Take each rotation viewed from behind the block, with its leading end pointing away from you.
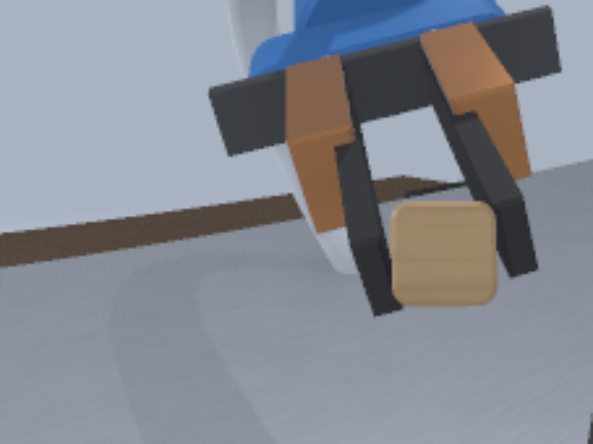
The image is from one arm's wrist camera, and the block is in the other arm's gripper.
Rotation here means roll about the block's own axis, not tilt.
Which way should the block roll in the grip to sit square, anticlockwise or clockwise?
clockwise
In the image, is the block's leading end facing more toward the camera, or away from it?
toward
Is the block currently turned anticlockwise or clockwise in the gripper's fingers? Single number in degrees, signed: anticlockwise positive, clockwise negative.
15
